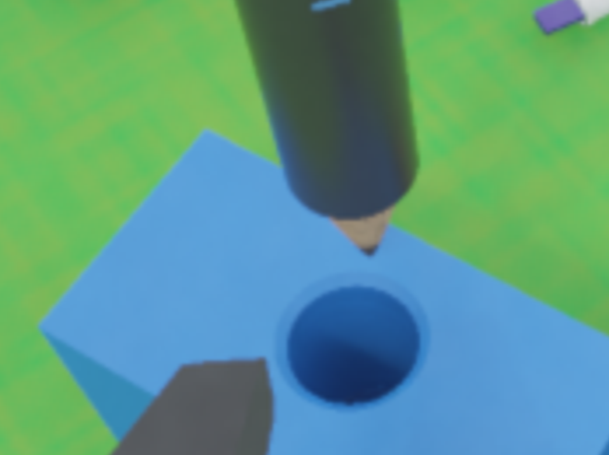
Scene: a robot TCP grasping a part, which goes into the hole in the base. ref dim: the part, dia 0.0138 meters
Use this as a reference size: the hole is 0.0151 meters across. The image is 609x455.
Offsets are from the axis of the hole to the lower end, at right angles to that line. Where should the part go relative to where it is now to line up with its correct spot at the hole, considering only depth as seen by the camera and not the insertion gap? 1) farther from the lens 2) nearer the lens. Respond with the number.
2
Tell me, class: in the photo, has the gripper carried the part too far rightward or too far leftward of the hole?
It has carried it too far rightward.
